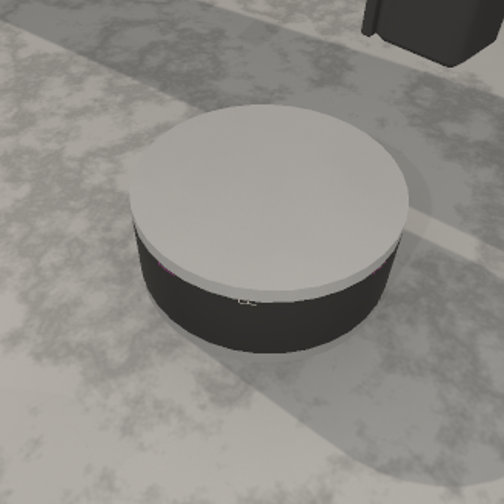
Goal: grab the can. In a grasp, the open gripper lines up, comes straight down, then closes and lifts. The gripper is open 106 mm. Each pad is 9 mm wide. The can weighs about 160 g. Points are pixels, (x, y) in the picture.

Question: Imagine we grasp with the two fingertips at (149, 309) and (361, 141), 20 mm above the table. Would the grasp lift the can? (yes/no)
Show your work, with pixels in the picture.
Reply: Way in: clear.
The fingers overlap it by 15 mm from their tips.
Width at the pads: 84 mm
Once gripped, the pads press on it head-on.
Weight: about 160 g
Center of mass: (265, 222), 1 mm horizontally from the middle of where it's gripped
The pads can hold that.
Answer: yes
